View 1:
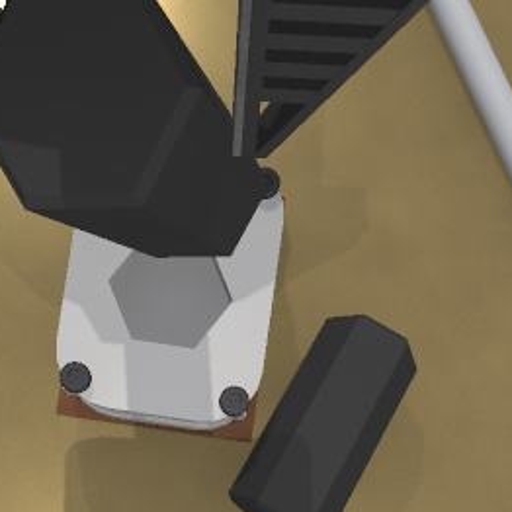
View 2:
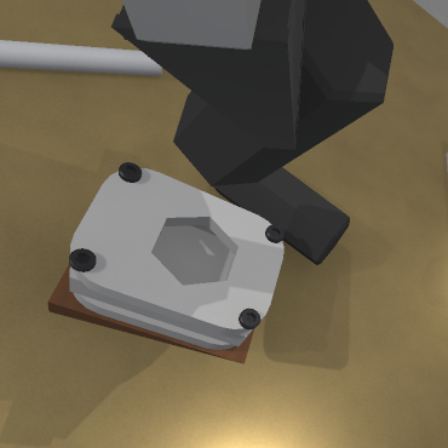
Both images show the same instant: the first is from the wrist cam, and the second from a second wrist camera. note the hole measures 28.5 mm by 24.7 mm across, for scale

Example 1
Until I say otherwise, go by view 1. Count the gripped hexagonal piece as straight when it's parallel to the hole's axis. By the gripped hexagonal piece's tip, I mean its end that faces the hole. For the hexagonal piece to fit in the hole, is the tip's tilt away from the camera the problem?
Yes
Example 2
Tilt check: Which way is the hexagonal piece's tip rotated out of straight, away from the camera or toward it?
The tip is rotated 12.1° away from the camera.
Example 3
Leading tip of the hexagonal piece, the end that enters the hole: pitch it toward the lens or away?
Toward the lens
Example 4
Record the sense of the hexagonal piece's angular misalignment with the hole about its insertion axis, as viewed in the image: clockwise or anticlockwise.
anticlockwise
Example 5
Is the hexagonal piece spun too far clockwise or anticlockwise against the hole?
anticlockwise
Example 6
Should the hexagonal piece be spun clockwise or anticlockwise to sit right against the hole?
clockwise
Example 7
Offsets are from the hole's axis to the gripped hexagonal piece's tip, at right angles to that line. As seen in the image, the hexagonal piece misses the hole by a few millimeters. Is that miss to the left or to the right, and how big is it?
To the right, 4.3 mm
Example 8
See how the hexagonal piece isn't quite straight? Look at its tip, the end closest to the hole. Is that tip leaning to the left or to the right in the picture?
Right
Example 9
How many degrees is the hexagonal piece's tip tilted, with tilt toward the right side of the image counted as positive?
14.1°
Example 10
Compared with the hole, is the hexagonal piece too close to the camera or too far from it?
Too far
